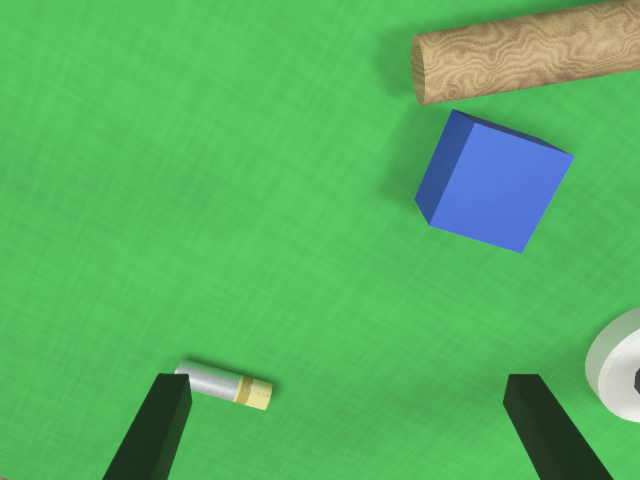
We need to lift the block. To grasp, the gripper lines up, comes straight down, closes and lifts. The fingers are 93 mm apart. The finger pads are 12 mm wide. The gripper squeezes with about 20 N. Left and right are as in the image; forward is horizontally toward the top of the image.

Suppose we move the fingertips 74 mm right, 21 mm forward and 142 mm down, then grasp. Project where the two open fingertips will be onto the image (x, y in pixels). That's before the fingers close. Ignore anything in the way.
(383, 177) and (551, 178)

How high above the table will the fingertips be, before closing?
15 mm

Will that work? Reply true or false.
true
